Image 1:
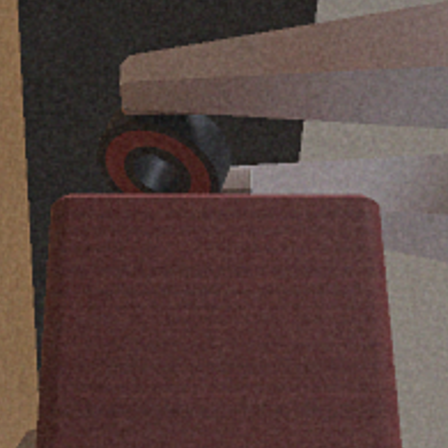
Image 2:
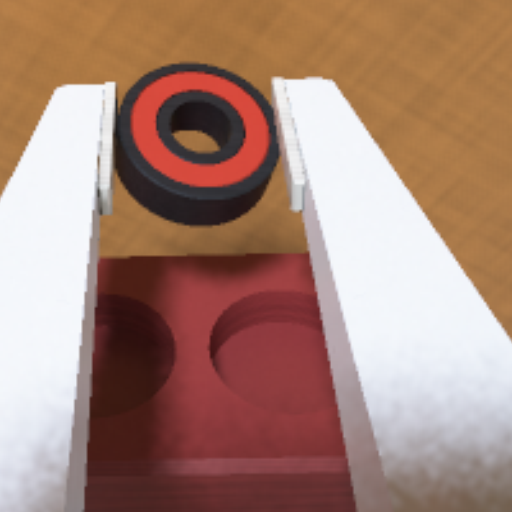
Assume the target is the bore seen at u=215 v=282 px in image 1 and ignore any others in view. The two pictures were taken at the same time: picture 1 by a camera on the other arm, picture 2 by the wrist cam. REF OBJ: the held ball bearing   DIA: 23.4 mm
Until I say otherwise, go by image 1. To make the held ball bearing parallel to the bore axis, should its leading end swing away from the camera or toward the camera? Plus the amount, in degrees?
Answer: away, 10 degrees
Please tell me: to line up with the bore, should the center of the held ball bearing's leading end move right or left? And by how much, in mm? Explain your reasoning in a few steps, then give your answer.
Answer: Leading end at (157, 173), bore at (215, 282)
Gap along the axis ≈ 29.3 mm
Pushed straight in, it lands at (155, 323)
Its miss has a component of 60.1 px left
Scale that way ≈ 6.29 px/mm
Offset = 60.1 / 6.29 = 9.6 mm
=> right, 9.6 mm
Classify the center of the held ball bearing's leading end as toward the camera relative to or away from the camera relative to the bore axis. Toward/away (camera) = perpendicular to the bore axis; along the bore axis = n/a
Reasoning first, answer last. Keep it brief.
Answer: Image 1: leading end at (157, 173), bore at (215, 282)
Image 2: leading end at (192, 155), bore at (98, 351)
Let g be the gap along the axis, d the offset away from image 1's camera, and s the offset to the right in image 1
s ≈ -9.6 mm
In image 1 it looks 19.6 mm out along the axis: 0.89 g - 0.45 d - 0.02 s = 19.6
In image 2 it looks 15.9 mm across the axis (right is positive): 0.99 d - 0.11 s = 15.9
Solving: g = 29.4 mm, d = 15.0 mm
=> away
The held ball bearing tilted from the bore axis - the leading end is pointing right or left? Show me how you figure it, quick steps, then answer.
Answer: Leading end at (157, 173)
10 mm back along its center line: (175, 136)
If it were straight, that would be at (158, 127)
The difference has a component of 17.0 px right
At about 5.43 px/mm, that's 17.0 / 5.43 = 3.1 mm
Its back end leans asin(3.1 / 10) = 18° that way, so its leading end points left
=> left
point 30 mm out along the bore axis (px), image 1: (213, 118)
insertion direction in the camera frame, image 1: [0.00, 0.93, -0.36]
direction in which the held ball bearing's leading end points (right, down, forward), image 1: [-0.31, 0.81, -0.49]
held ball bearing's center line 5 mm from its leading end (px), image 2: (198, 135)
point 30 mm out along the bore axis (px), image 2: (85, 196)
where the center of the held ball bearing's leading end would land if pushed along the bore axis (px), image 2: (194, 301)
